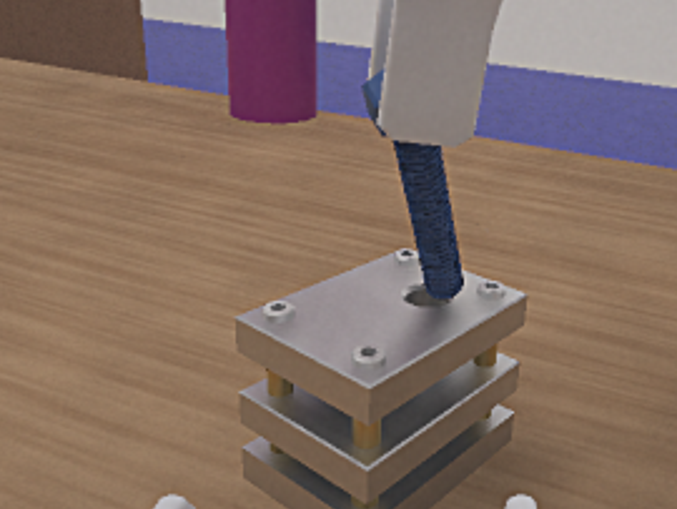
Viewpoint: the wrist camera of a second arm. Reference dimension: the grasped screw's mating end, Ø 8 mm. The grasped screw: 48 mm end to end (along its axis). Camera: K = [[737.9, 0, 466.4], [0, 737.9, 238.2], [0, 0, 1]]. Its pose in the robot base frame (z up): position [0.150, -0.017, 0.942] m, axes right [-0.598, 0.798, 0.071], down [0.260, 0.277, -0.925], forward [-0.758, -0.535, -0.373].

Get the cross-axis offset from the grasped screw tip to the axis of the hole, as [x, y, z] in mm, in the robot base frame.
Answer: [2.6, -2.3, 0.0]
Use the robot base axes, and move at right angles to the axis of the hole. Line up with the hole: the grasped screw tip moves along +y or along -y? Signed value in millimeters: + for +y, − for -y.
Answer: -2
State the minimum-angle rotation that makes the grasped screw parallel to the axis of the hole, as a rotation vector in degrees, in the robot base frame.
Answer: [5, -24, 0]
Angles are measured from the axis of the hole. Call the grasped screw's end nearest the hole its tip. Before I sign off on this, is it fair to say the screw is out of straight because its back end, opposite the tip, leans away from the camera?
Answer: No
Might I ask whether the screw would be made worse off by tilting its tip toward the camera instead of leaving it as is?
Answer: No
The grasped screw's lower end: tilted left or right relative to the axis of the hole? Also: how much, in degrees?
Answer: right, 10°
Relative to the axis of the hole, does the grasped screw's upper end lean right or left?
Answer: left
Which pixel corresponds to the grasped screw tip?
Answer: [444, 285]
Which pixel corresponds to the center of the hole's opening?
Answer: [427, 295]
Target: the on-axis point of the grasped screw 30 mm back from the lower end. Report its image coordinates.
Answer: [422, 170]
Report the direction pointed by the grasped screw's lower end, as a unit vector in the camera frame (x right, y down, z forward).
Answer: [0.11, 0.71, 0.70]
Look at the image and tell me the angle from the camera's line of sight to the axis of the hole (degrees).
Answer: 64°
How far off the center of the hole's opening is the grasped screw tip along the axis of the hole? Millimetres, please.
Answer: 2 mm
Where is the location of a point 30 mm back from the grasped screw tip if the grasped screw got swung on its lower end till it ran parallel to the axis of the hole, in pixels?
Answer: [454, 140]
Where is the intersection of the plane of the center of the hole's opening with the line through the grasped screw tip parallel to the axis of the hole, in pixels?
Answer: [444, 294]
